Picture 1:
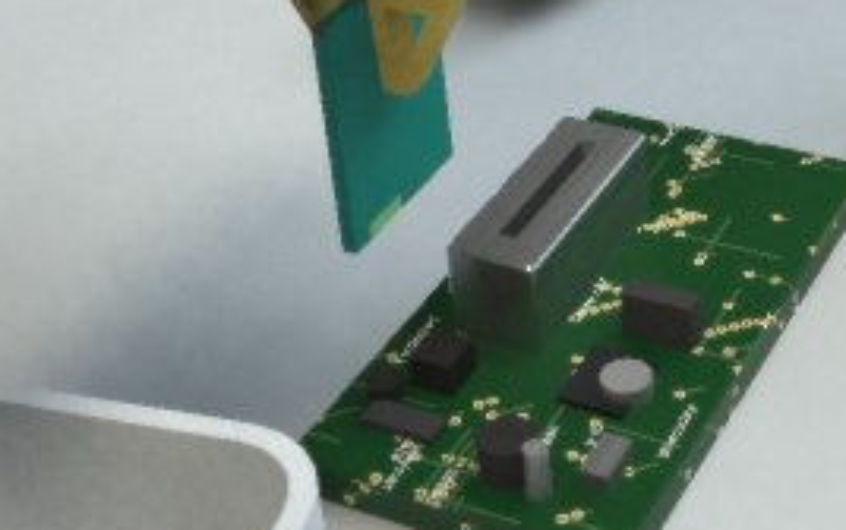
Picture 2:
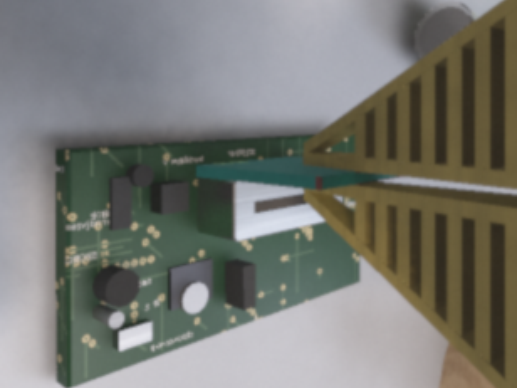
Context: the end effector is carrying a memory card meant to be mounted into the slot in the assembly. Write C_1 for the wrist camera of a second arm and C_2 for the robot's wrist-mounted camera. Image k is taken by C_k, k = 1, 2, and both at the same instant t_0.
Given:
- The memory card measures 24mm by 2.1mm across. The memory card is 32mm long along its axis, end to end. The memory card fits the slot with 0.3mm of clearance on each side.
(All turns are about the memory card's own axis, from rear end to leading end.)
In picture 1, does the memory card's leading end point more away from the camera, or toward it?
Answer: away
